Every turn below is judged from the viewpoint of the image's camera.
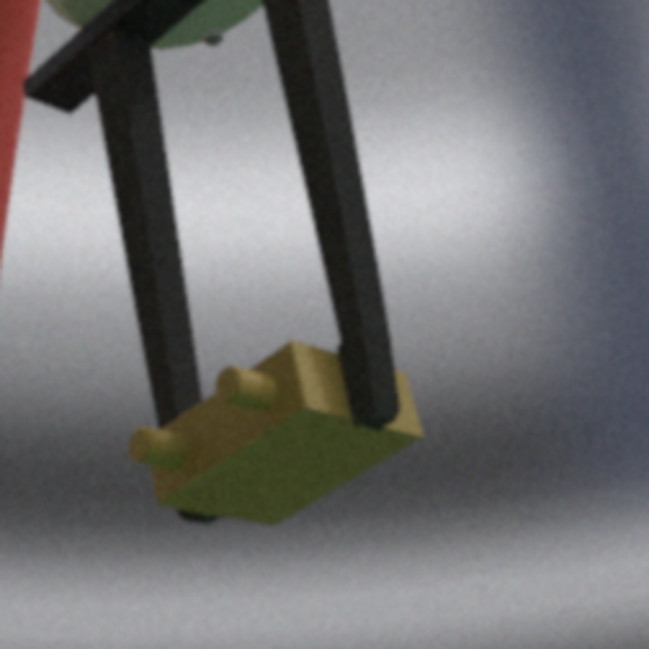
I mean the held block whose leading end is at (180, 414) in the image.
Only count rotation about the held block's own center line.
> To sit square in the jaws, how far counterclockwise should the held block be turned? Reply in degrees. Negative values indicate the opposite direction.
-2.5

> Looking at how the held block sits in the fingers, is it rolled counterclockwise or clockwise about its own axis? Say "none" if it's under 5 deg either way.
none
